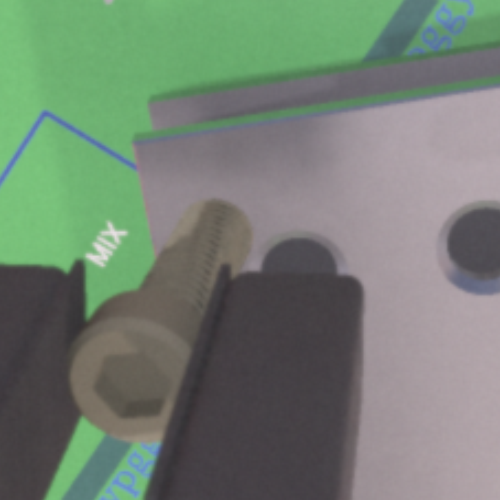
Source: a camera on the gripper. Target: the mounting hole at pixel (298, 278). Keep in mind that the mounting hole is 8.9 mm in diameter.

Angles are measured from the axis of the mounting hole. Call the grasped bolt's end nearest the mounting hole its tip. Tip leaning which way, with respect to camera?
Toward the camera.
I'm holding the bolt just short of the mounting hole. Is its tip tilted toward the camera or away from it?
Toward the camera.
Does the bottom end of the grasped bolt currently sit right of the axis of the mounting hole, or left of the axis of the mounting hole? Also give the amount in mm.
left, 9.3 mm
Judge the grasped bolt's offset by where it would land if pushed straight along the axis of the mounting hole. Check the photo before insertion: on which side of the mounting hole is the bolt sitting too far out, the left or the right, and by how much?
The left, 9.3 mm
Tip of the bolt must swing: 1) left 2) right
1
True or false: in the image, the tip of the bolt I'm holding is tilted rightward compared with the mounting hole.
True
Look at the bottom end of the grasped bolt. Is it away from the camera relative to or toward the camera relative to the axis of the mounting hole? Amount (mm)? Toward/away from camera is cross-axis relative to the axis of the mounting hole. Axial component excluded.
toward, 10.0 mm
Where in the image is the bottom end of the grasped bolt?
(216, 231)
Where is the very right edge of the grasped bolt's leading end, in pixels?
(253, 238)
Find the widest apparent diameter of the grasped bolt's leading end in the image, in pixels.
75 px
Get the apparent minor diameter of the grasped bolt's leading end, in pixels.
65 px
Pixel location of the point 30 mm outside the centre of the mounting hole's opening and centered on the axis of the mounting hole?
(295, 389)
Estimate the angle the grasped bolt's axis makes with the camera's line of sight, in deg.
29°
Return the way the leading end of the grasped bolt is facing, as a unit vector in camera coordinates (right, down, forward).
[0.12, -0.36, 0.92]
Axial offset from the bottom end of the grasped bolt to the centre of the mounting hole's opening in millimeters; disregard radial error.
15.5 mm
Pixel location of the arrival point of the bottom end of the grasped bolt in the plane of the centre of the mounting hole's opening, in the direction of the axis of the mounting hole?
(225, 186)
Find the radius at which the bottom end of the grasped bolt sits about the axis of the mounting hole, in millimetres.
13.7 mm
